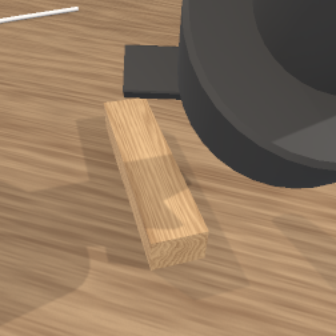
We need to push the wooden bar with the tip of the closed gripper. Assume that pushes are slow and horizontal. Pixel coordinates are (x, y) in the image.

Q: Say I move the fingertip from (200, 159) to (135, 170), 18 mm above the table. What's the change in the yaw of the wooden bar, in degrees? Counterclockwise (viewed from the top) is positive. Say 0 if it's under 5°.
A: -27
